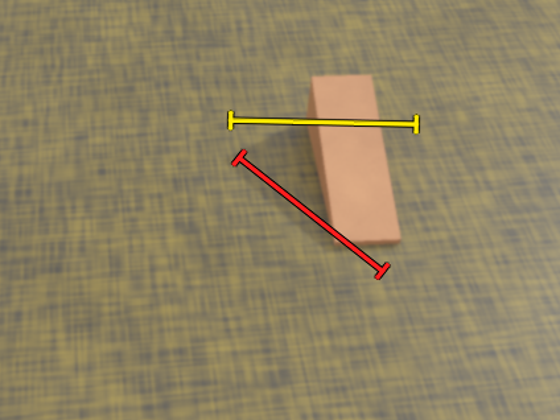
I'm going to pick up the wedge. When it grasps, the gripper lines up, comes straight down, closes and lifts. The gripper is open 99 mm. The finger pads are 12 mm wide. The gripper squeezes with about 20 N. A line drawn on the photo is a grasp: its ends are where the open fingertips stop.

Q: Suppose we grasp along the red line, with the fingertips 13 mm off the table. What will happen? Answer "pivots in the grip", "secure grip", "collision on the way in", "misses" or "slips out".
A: misses
